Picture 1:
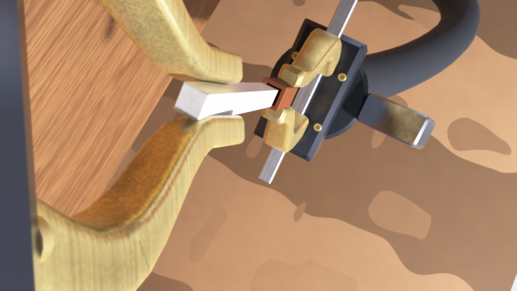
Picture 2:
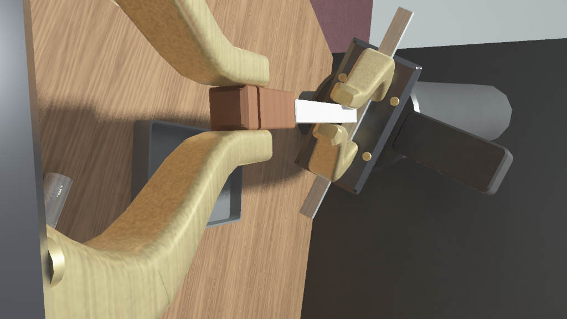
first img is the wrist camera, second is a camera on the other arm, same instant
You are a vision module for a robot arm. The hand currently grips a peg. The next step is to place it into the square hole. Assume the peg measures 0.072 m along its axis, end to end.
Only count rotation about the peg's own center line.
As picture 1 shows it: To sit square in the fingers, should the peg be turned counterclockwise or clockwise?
Counterclockwise
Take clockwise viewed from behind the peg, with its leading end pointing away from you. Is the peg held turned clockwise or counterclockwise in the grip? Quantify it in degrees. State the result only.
28° clockwise
